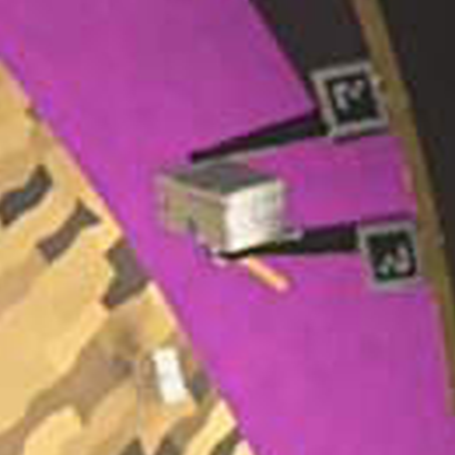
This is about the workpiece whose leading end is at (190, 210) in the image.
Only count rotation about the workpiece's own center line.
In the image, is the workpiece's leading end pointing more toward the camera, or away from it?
Toward
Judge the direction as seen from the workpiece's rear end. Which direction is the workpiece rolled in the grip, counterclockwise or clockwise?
Counterclockwise
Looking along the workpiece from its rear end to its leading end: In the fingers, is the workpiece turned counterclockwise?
Yes
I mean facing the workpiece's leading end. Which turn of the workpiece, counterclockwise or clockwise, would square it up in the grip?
Counterclockwise
